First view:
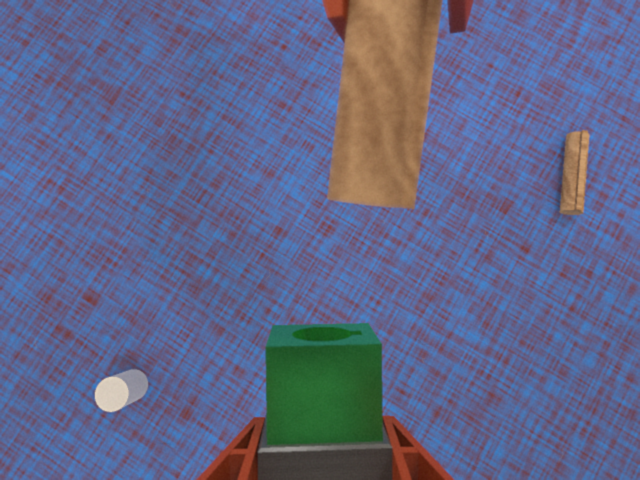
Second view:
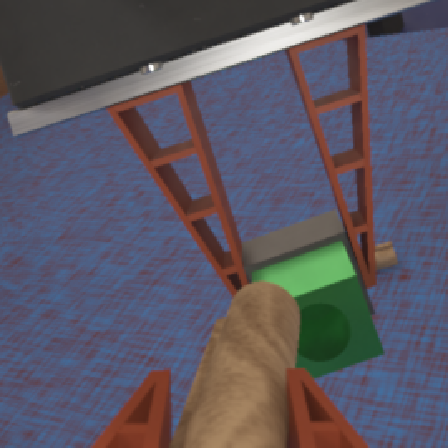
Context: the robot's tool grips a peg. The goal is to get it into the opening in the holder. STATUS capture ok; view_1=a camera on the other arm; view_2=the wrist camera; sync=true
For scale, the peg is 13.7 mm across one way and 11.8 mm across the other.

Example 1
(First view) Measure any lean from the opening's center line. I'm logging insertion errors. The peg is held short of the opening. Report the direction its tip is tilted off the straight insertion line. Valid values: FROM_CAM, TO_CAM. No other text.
FROM_CAM

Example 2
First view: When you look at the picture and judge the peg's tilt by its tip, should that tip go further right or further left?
The tip should go further right.

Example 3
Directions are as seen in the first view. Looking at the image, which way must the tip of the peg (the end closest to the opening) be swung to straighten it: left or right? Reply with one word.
right

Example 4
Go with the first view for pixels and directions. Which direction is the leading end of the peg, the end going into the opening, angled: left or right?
left

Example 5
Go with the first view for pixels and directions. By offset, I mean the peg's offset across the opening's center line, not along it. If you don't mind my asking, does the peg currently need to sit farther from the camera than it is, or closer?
farther

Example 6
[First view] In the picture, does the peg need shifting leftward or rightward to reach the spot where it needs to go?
It needs shifting leftward.
